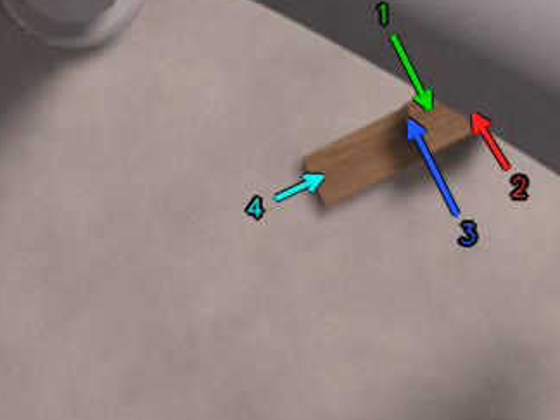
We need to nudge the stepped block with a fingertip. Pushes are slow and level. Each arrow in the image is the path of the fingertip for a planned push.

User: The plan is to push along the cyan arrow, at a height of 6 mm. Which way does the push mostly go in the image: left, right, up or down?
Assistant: right

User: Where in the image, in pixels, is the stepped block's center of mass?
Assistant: (428, 124)

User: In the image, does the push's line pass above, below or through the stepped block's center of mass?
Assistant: Through it

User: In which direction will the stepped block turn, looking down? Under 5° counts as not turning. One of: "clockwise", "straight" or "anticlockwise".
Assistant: straight
